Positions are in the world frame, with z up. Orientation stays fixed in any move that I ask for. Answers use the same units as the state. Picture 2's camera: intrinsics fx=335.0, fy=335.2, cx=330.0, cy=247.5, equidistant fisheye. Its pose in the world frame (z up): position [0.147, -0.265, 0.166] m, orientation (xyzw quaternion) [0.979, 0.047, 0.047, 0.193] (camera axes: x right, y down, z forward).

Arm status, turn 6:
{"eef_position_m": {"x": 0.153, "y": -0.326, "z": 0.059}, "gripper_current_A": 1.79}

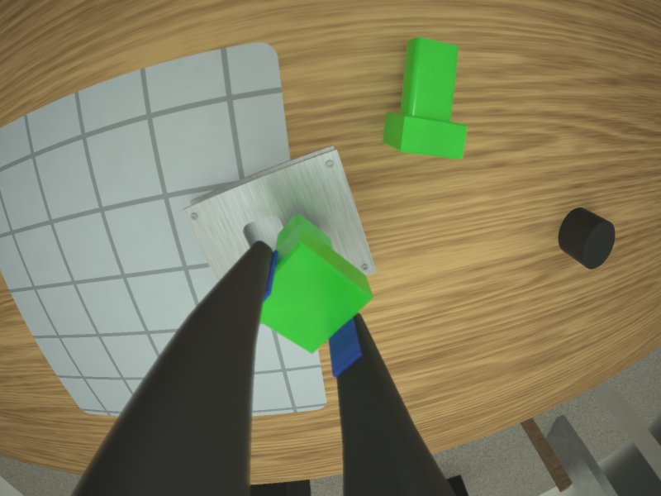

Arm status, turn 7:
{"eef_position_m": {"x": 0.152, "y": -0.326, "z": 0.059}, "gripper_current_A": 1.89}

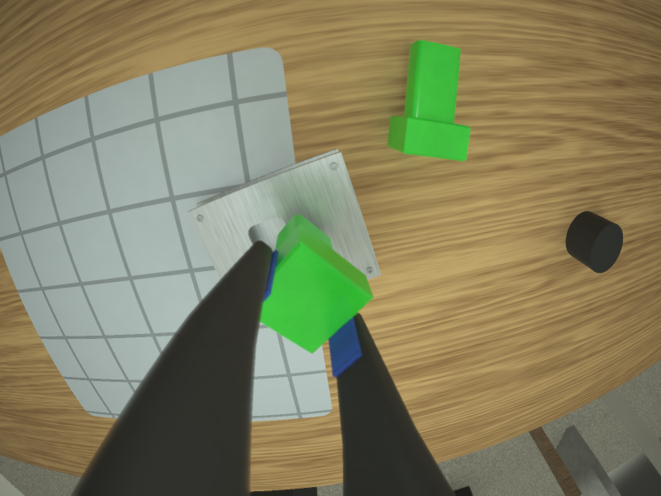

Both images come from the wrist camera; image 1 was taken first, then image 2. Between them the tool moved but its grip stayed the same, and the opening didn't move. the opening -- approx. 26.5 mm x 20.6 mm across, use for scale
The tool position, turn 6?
{"x": 0.153, "y": -0.326, "z": 0.059}

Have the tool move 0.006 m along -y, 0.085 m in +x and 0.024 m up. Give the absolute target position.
{"x": 0.237, "y": -0.332, "z": 0.083}

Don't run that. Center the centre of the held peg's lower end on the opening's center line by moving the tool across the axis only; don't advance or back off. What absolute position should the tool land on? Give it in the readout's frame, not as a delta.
{"x": 0.136, "y": -0.334, "z": 0.059}
